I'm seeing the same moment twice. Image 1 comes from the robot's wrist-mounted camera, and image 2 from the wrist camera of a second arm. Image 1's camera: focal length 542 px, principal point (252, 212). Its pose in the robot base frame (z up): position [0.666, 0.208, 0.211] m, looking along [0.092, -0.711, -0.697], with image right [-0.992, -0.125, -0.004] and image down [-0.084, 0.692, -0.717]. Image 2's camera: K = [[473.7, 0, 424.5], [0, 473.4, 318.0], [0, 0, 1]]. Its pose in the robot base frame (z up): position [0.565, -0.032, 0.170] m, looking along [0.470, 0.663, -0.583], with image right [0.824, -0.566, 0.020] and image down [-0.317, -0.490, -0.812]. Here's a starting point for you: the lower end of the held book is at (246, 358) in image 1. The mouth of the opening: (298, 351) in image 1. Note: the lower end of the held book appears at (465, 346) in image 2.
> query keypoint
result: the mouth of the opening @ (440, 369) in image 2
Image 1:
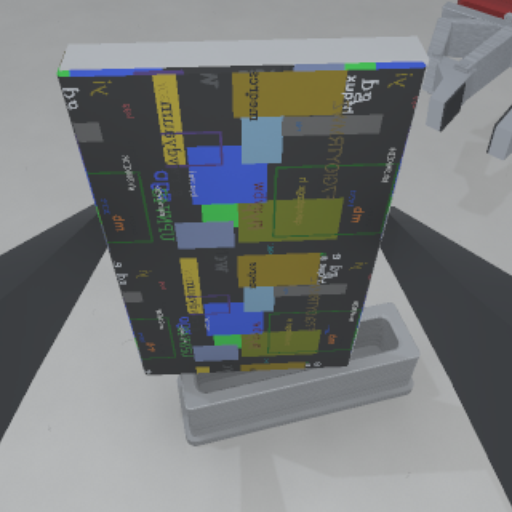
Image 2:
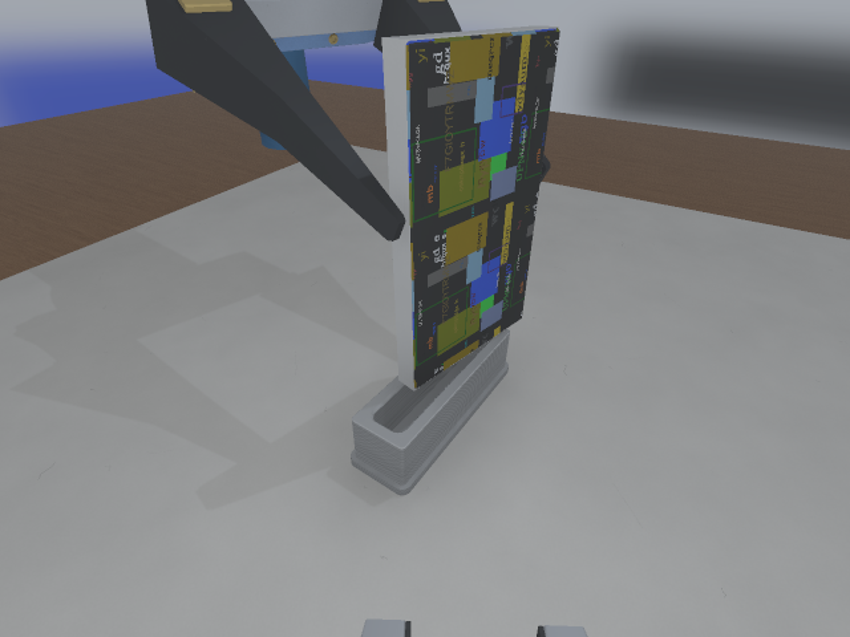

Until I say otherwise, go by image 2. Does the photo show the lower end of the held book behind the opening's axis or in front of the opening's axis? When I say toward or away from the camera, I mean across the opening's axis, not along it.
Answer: behind

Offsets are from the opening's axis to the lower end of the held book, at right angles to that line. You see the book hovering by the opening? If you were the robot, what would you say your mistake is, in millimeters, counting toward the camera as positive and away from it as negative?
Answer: -16.8 mm

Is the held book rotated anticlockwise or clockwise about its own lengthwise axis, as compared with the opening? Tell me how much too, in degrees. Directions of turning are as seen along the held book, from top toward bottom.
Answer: clockwise, 11°

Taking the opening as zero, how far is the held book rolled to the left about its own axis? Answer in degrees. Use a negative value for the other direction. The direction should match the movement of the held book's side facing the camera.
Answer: 11

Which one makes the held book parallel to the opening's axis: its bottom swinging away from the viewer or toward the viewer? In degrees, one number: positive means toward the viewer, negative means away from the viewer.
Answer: -1

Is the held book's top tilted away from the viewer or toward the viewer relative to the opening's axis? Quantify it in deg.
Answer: away, 1°

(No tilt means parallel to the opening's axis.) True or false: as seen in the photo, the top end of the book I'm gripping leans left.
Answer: True

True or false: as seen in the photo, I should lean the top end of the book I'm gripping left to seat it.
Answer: False

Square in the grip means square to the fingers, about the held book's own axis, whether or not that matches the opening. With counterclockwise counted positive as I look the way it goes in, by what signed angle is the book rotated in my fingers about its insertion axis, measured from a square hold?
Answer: 3°

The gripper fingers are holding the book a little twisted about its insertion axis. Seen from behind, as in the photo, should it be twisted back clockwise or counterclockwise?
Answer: Clockwise

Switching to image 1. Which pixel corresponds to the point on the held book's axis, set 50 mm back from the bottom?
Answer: (245, 279)

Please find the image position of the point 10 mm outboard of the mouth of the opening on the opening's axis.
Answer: (299, 336)

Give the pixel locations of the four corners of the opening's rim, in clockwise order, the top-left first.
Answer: (192, 356), (386, 314), (402, 346), (198, 392)

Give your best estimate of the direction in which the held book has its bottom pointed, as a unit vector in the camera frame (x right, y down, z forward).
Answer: [0.00, 0.69, 0.72]

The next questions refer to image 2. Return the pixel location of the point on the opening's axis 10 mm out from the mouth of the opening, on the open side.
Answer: (440, 352)

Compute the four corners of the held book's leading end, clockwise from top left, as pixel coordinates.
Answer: (399, 379), (506, 311), (520, 319), (414, 390)

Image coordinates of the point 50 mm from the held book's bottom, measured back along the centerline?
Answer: (470, 252)

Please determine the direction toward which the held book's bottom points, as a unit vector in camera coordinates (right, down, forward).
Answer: [0.01, 0.82, 0.57]

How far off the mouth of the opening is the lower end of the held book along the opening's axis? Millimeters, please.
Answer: 0.5 mm

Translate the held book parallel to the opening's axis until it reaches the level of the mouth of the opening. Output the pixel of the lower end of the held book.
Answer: (465, 347)

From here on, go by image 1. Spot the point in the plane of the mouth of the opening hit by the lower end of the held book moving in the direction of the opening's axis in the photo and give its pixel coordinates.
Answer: (246, 359)
